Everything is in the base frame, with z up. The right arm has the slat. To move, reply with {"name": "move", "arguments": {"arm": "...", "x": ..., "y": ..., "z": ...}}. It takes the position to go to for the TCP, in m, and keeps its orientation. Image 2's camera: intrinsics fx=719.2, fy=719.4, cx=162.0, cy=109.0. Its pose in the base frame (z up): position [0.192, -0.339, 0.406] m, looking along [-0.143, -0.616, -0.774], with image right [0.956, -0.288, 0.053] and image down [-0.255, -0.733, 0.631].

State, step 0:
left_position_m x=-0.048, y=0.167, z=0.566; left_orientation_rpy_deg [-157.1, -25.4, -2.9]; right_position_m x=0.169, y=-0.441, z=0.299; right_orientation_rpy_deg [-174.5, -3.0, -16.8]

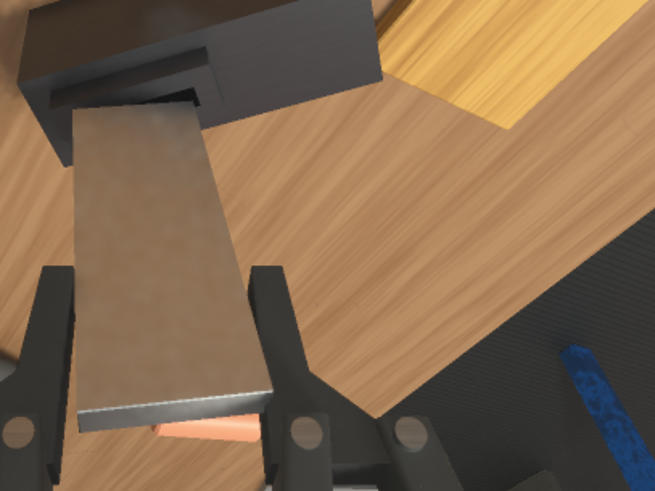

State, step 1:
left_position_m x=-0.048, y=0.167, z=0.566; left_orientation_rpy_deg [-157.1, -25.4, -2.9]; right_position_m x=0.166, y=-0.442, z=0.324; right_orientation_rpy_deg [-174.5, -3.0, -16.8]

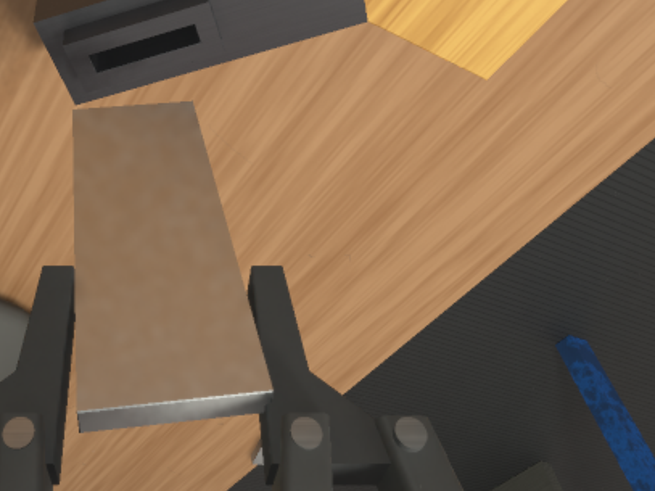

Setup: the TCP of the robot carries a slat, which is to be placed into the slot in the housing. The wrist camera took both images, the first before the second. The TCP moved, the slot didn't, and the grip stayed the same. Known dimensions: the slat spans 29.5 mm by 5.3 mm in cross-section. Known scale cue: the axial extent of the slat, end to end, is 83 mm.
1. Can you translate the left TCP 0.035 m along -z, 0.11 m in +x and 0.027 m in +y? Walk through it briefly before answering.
Now at x=-0.048, y=0.167, z=0.566
Move by x=0.110, y=0.027, z=-0.035
x: -0.048 + 0.110 = 0.062
y: 0.167 + 0.027 = 0.194
z: 0.566 - 0.035 = 0.531
Final answer: {"name": "move", "arguments": {"arm": "left", "x": 0.062, "y": 0.194, "z": 0.531}}

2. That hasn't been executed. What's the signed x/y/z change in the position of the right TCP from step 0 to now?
x=-0.003, y=-0.001, z=0.025
